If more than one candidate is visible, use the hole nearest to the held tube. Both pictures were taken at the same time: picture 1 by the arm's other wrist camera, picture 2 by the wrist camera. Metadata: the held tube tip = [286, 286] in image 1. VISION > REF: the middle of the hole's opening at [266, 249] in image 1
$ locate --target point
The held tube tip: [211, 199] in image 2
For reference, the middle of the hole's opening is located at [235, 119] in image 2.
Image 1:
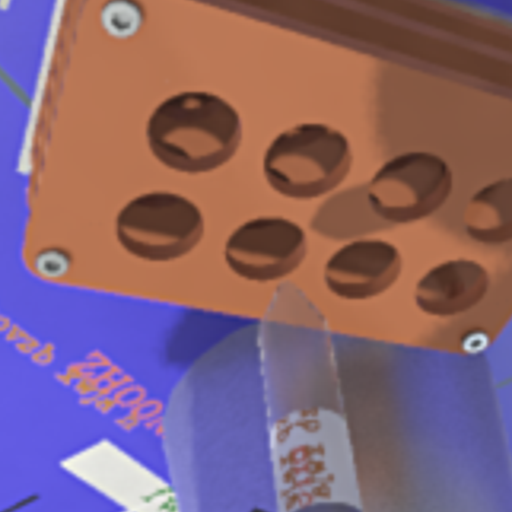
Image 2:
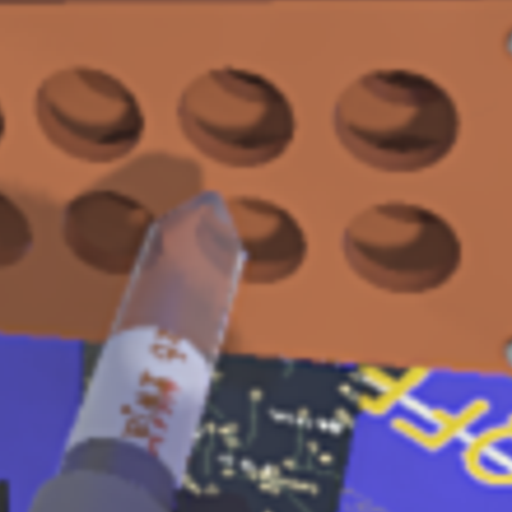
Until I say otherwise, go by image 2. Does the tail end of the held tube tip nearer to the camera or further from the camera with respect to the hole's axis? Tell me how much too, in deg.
3° nearer
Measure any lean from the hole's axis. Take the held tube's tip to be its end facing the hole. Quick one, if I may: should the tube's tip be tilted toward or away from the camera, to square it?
Toward
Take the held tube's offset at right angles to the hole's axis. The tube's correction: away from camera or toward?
Toward the camera.
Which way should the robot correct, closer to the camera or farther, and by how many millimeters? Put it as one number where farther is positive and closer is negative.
-3.3 mm
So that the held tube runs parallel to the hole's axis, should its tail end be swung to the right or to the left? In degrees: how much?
1° left
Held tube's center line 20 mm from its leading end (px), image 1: [299, 371]
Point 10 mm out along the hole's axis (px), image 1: [273, 285]
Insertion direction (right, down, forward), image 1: [-0.17, -0.71, 0.68]
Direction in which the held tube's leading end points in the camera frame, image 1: [-0.12, -0.73, 0.68]
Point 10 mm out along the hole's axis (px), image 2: [219, 162]
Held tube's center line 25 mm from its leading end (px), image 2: [169, 326]
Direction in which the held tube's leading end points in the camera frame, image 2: [0.28, -0.55, 0.79]
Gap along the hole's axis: 13.6 mm
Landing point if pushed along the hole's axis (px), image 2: [233, 139]
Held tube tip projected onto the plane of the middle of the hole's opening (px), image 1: [276, 237]
